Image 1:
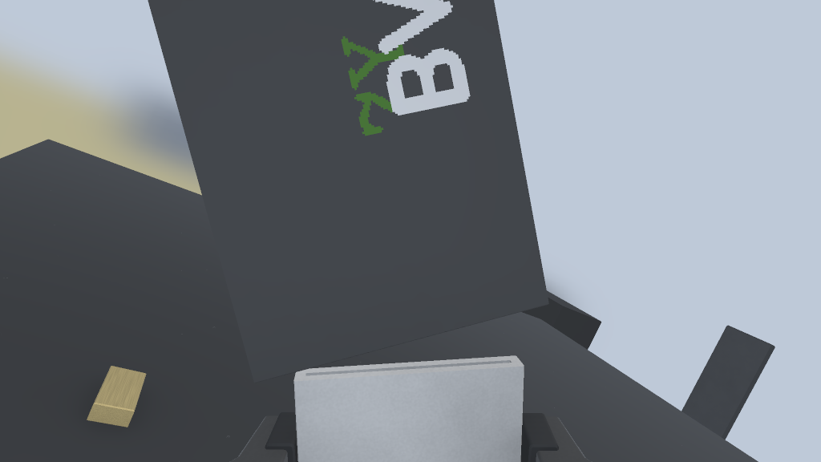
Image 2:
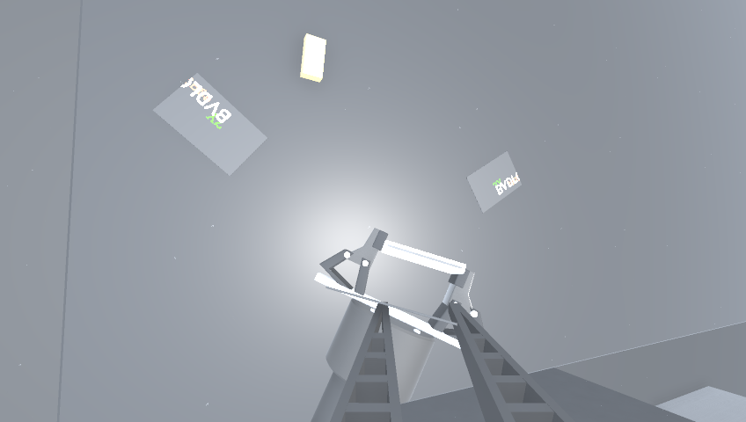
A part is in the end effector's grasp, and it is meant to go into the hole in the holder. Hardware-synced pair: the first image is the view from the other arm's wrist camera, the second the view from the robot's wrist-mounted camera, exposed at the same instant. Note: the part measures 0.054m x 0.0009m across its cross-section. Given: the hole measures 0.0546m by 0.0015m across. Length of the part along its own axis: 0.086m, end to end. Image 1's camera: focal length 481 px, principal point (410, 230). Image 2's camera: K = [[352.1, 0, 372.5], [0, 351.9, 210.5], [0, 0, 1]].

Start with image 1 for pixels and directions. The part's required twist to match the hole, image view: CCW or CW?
CW

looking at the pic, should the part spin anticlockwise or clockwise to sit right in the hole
clockwise

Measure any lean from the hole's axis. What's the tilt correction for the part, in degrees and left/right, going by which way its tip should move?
12° left

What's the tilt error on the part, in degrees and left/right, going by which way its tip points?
12° right

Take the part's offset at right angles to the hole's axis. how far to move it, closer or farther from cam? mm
farther, 37.8 mm

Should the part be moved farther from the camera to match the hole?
Yes

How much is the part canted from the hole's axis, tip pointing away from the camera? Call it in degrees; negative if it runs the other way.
-1

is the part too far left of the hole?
yes

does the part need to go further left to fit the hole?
no

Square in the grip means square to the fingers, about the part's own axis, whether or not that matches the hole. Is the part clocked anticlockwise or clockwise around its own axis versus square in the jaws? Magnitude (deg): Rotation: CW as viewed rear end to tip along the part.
15 deg clockwise
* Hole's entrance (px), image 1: (410, 367)
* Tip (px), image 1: (407, 341)
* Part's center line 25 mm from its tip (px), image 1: (376, 204)
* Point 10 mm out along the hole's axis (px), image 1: (410, 331)
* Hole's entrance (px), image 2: (424, 256)
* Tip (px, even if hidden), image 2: (405, 309)
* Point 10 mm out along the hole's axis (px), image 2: (426, 255)
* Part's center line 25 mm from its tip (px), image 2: (402, 308)
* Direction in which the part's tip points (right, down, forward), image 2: [0.17, 0.29, 0.94]
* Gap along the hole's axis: 23.0 mm
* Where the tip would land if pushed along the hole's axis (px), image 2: (402, 306)
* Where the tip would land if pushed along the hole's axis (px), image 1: (408, 458)

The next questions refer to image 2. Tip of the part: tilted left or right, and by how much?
Right by 10°

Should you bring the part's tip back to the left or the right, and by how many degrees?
The left, 10°
